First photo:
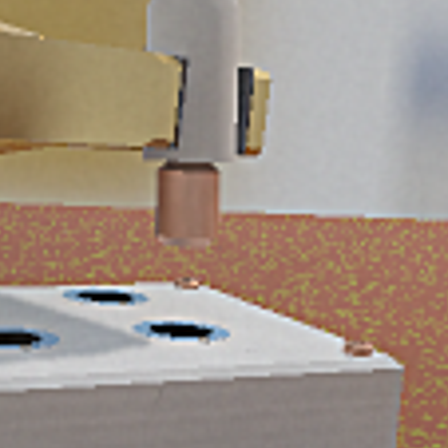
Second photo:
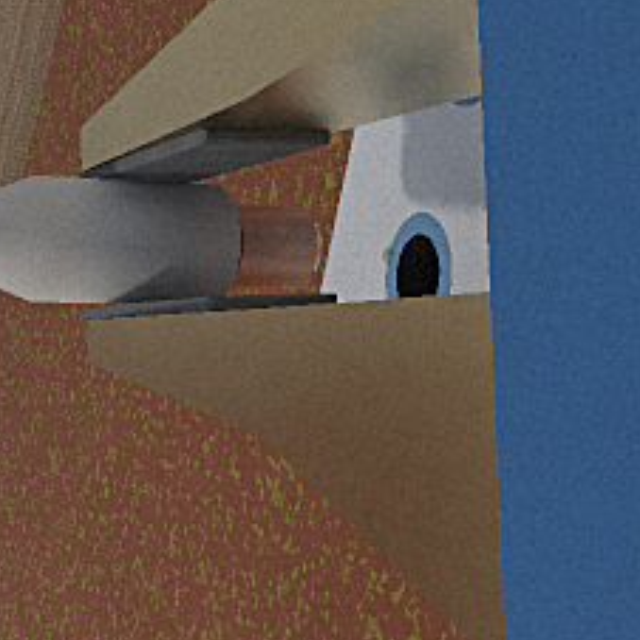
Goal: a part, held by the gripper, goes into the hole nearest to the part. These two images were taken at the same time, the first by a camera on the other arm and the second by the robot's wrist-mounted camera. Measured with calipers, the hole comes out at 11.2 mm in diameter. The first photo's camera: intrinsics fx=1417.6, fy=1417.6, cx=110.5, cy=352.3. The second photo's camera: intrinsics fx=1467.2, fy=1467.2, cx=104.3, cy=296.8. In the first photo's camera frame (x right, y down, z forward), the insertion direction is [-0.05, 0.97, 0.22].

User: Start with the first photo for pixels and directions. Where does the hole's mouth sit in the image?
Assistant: (181, 330)
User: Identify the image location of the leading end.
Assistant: (186, 245)
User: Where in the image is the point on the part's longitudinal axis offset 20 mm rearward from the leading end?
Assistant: (190, 124)
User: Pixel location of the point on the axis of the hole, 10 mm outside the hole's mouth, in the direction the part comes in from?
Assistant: (184, 273)
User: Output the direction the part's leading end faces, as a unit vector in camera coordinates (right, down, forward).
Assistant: [-0.02, 0.99, 0.14]
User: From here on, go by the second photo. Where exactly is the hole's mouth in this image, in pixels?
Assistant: (417, 275)
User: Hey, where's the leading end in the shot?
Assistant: (307, 248)
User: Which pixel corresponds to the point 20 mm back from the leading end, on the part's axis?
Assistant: (170, 243)
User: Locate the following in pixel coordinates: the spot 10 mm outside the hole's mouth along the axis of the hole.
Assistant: (351, 271)
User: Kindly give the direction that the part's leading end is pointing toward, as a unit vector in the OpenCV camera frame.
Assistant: [0.92, 0.02, 0.39]
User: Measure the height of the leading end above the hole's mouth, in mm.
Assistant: 15.3
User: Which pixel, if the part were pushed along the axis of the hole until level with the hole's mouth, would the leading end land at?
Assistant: (409, 255)
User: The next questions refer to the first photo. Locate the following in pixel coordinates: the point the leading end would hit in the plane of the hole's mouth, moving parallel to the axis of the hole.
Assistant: (180, 335)
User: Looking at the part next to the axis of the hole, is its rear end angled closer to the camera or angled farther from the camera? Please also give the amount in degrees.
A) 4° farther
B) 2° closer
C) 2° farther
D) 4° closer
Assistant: A
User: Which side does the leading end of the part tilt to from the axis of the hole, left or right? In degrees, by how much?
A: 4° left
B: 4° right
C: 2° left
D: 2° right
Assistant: D
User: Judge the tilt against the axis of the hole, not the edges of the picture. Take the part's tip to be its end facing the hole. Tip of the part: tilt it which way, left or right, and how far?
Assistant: 2° to the left
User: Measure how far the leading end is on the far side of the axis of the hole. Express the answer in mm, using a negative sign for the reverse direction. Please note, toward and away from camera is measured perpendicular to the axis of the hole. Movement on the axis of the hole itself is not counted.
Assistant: -3.7
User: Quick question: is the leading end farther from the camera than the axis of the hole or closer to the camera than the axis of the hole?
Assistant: closer
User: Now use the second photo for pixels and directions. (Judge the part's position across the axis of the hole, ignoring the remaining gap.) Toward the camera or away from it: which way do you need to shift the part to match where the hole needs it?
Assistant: Toward
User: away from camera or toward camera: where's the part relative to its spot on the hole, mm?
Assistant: away from camera, 2.6 mm
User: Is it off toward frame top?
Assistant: Yes
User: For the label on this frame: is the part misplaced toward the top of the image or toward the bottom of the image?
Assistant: Top
